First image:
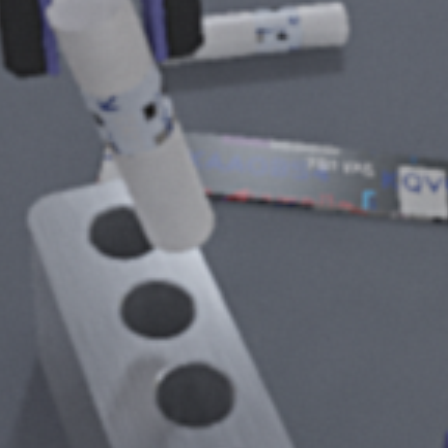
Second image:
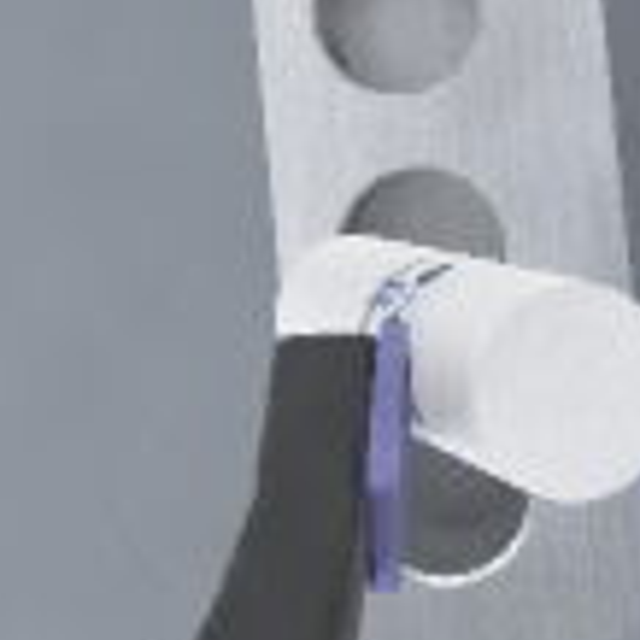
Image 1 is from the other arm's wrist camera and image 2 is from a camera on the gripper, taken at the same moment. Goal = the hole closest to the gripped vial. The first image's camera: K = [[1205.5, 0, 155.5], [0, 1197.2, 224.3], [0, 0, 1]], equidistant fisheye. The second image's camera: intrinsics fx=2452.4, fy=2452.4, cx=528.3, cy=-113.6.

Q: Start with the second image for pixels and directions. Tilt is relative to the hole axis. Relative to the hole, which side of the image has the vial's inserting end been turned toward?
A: Left
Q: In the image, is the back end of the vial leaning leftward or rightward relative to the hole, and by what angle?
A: Rightward, 17°
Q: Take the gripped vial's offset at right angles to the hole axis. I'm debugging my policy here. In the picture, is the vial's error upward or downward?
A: Downward
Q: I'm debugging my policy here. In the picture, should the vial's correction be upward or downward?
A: Upward
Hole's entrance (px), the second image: [421, 250]
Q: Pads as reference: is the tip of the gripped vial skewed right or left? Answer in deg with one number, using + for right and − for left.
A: -17
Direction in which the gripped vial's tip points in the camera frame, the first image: [0.27, 0.60, 0.75]
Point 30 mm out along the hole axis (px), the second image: [406, 268]
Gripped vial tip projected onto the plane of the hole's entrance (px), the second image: [365, 297]
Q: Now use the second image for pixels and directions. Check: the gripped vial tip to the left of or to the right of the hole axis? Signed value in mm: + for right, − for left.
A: -5.6
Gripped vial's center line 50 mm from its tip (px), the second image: [511, 369]
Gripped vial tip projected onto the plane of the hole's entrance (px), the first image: [177, 288]
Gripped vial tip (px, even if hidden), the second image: [350, 313]
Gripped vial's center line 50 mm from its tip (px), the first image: [111, 61]
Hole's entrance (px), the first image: [157, 308]
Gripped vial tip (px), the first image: [181, 228]
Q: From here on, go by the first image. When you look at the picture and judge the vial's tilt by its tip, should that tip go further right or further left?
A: The tip should go further left.
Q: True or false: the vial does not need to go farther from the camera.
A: True
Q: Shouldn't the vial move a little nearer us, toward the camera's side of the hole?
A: Yes
